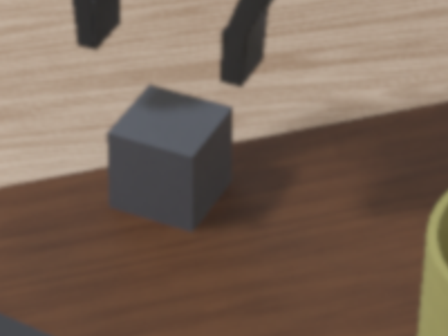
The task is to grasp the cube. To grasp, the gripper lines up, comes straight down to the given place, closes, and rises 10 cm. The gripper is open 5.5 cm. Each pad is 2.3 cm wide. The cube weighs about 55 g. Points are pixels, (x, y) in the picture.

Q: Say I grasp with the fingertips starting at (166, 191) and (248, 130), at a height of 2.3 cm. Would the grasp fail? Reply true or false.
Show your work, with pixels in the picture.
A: Way in: clear.
The fingers overlap it by 1.6 cm from their tips.
Width at the pads: 4.1 cm
Once gripped, the pads press on it about 5° from head-on.
Weight: about 55 g
Center of mass: (170, 157), 1.5 cm horizontally from the middle of where it's gripped
The pads can hold that.
Answer: false
